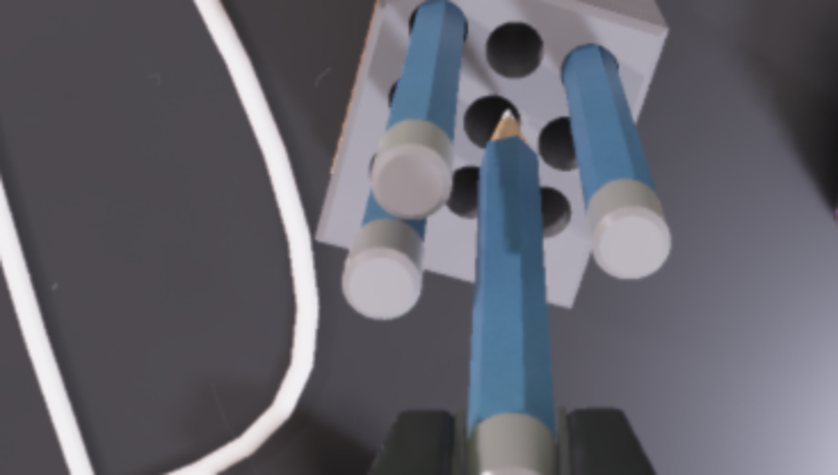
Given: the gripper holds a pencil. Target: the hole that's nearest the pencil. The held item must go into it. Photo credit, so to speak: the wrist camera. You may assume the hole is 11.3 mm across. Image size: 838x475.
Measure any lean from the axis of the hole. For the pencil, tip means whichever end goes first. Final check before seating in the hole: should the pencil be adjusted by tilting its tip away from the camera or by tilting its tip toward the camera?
It should be adjusted by tilting its tip 3° away from the camera.
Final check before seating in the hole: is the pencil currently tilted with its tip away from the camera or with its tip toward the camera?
It is tilted with its tip 3° toward the camera.
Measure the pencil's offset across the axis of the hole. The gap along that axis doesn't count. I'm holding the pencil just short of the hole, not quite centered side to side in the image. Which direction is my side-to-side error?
Rightward.
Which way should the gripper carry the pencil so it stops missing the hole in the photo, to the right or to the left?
It should carry it to the left.
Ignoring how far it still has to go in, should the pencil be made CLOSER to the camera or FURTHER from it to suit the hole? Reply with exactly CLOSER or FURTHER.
FURTHER
